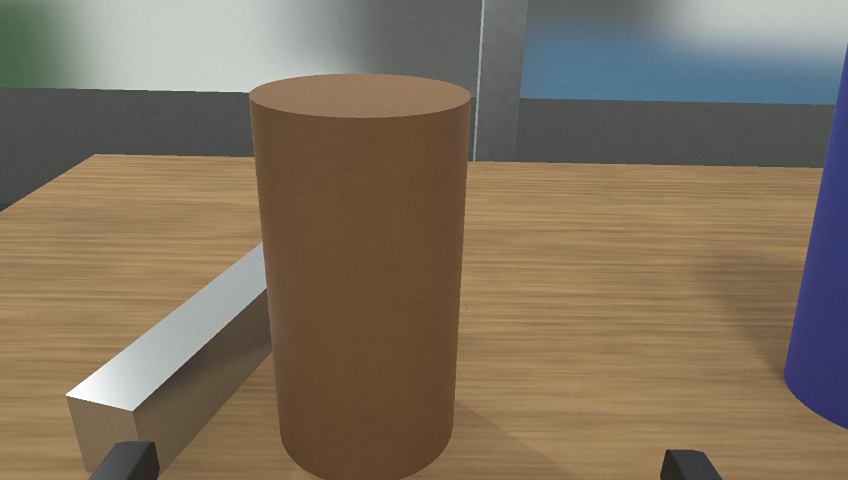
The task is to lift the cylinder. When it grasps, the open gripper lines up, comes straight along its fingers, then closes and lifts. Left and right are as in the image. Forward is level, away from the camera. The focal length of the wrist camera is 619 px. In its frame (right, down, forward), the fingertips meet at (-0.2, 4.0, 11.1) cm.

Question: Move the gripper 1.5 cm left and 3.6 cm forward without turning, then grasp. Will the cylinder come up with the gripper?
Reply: No.

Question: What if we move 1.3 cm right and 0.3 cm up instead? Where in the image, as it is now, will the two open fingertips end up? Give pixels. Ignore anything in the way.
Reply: (226, 445) and (735, 453)
